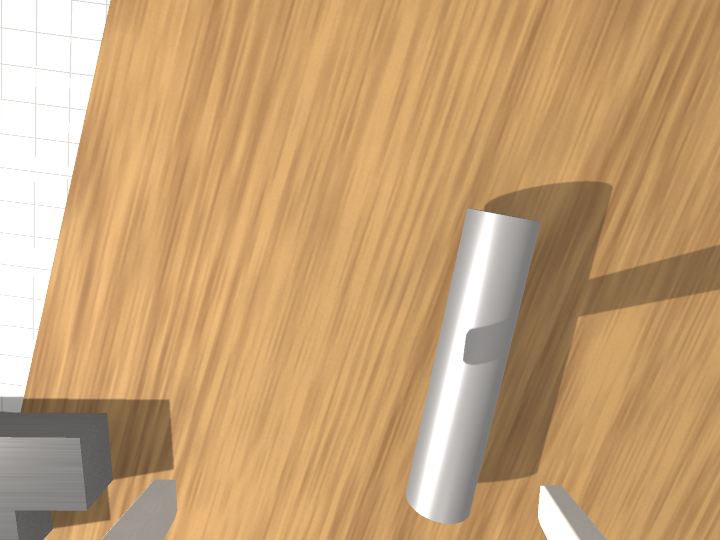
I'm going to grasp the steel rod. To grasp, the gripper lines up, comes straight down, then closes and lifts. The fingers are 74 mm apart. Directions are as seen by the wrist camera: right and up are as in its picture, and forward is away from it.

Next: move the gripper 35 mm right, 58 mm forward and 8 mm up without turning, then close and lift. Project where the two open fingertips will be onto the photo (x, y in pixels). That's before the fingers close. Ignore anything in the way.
[352, 388] and [581, 392]

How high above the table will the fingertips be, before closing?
5 mm

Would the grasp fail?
No.
